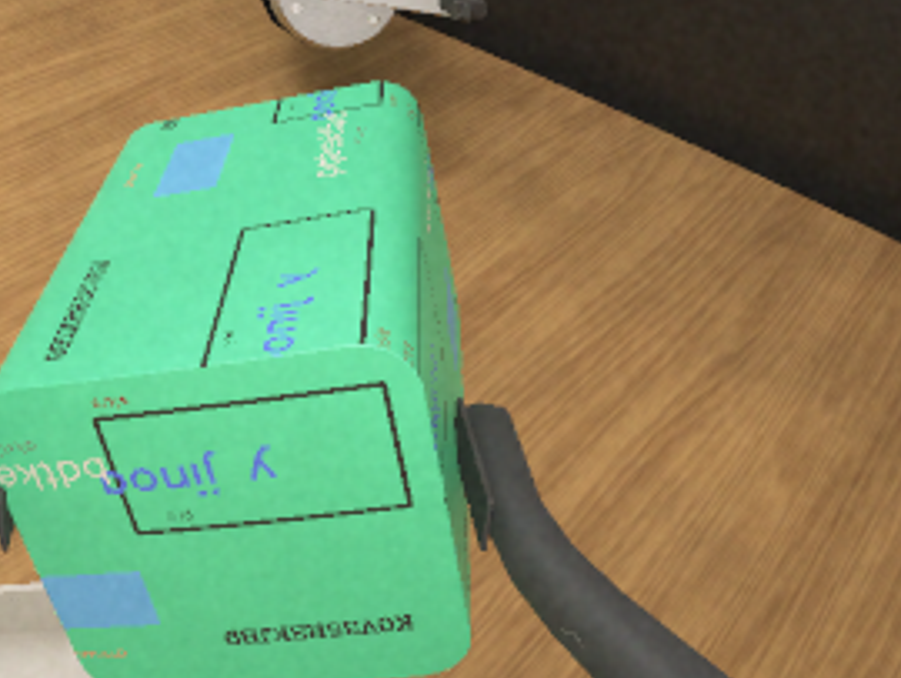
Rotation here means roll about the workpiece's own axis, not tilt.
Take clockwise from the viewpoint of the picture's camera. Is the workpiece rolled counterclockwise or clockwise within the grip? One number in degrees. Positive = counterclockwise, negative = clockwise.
14
